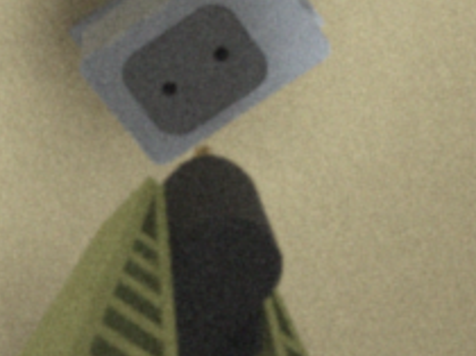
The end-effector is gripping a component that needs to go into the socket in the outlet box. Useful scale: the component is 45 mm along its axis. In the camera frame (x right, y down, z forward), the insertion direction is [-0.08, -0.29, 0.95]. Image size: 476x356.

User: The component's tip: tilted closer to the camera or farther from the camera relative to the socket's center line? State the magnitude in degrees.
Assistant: 2° farther

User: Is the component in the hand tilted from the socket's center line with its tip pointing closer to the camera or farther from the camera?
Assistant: farther

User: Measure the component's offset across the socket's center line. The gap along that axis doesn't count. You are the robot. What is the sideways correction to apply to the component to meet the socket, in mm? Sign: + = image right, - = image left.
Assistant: +10.4 mm
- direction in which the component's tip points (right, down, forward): [-0.10, -0.24, 0.97]
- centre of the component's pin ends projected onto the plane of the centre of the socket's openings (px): (159, 65)

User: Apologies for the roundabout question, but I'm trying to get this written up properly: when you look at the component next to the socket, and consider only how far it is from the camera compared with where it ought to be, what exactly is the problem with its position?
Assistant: It's too close to the camera

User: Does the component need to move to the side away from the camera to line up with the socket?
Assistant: Yes
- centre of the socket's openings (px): (195, 71)

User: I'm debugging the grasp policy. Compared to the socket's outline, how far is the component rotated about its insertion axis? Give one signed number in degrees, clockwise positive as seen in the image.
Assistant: -15°
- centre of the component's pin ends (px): (175, 184)
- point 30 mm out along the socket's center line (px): (205, 113)

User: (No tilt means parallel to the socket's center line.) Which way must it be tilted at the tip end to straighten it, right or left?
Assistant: right

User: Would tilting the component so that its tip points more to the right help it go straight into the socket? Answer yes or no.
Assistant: yes
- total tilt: 3°
